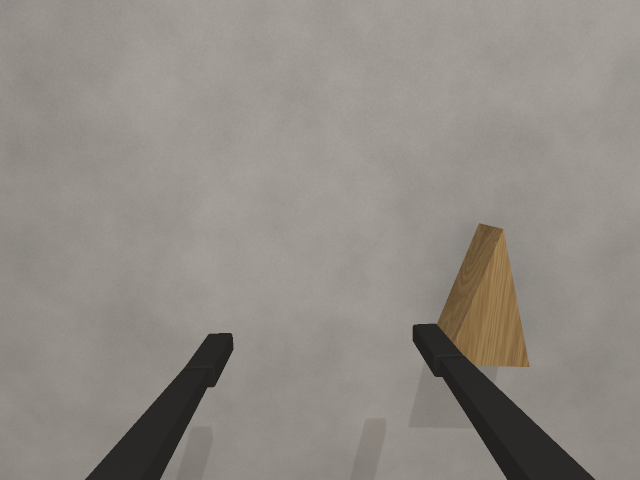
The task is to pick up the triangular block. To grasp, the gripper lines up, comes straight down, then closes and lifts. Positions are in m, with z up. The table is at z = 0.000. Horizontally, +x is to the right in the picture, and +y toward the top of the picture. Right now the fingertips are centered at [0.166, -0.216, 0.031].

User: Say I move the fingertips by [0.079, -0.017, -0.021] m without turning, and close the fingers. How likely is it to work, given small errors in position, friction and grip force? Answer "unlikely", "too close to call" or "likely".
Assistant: likely
